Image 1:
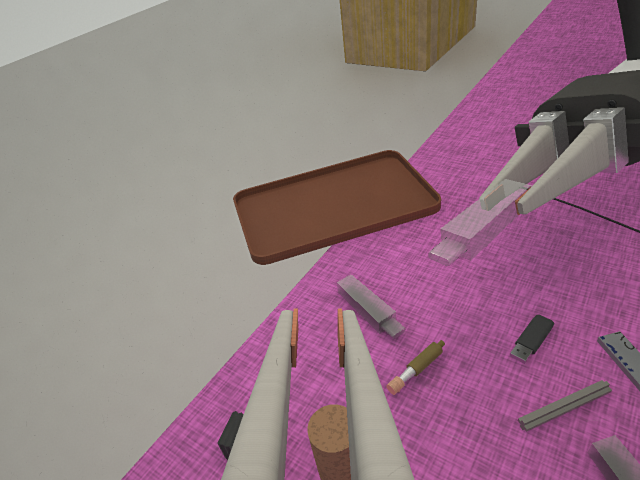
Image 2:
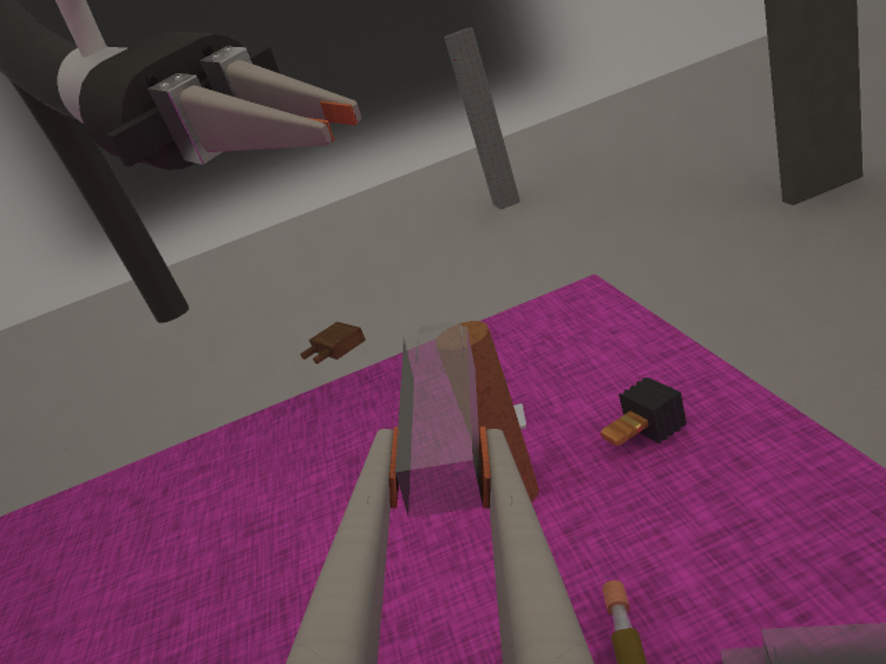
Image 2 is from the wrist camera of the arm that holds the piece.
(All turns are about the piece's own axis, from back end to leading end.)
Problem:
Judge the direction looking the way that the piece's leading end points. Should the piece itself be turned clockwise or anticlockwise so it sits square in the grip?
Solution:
clockwise
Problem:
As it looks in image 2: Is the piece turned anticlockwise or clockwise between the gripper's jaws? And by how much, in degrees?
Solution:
anticlockwise, 11°
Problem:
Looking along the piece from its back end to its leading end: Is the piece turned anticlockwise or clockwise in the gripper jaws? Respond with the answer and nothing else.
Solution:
anticlockwise
